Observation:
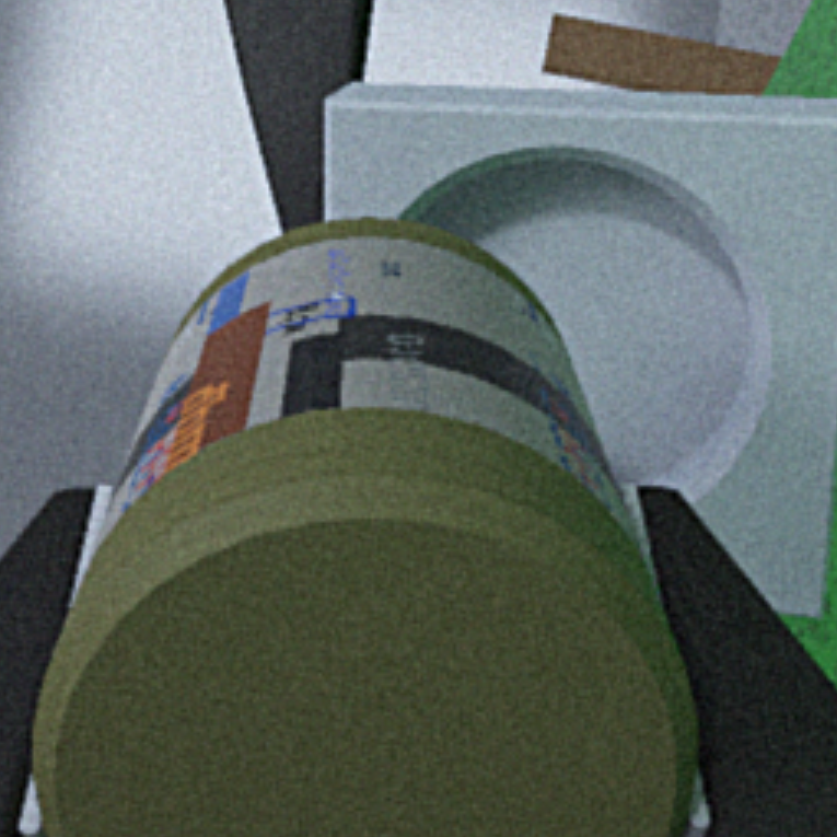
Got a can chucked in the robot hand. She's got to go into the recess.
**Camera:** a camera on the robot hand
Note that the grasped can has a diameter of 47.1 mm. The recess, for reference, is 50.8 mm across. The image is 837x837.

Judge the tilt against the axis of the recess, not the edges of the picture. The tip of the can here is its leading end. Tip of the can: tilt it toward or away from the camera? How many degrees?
Away, 2°

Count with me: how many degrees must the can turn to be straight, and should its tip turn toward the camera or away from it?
2 degrees, away from the camera.

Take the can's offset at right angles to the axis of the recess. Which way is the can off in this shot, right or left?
It's off to the left.

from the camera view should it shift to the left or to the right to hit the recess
to the right

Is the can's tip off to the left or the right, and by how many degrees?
The left, 11°

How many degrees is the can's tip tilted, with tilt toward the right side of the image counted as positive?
-11°

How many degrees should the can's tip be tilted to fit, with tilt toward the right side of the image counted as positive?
11°
